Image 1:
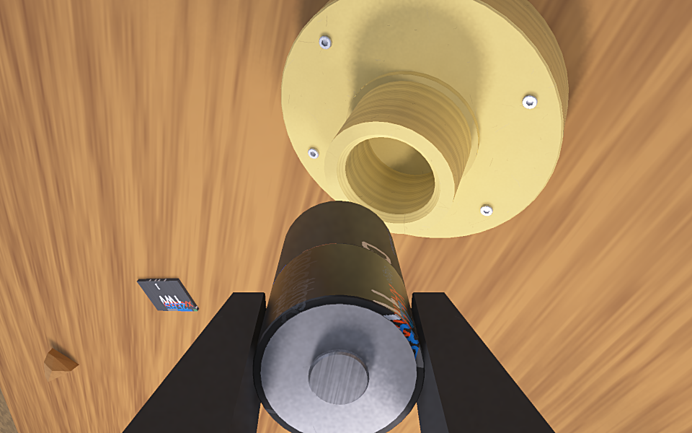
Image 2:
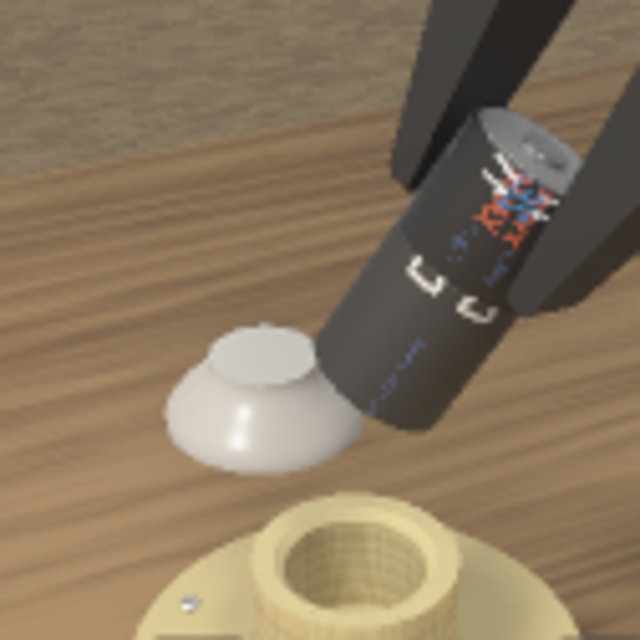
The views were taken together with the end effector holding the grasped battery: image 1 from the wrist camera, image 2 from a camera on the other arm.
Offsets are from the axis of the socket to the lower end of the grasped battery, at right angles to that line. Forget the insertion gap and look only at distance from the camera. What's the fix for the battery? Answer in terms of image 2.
Move it toward the camera.

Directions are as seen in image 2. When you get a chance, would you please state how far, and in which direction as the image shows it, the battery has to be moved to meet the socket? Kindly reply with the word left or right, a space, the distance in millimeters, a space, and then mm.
left 3.2 mm

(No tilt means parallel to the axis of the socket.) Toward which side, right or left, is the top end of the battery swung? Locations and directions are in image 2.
right

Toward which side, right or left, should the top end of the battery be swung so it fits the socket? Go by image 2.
left

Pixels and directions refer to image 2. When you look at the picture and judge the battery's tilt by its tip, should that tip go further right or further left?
The tip should go further right.
